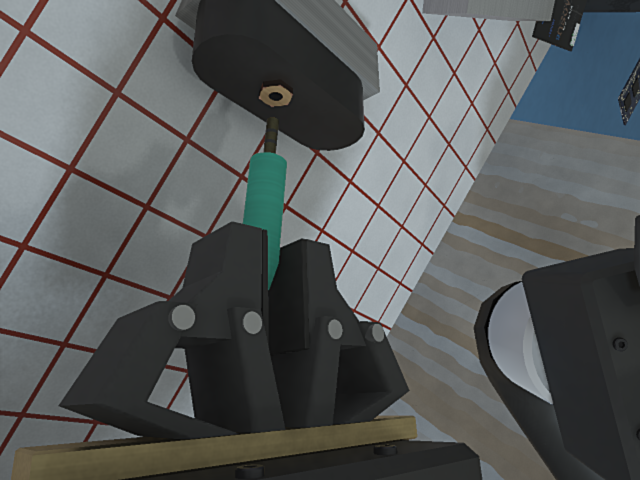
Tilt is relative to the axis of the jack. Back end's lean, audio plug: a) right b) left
b

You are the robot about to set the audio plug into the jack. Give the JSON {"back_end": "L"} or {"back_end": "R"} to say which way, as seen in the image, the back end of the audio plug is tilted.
{"back_end": "L"}

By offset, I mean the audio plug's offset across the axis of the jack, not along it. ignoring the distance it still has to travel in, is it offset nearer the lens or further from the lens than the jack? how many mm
nearer the lens, 2.3 mm
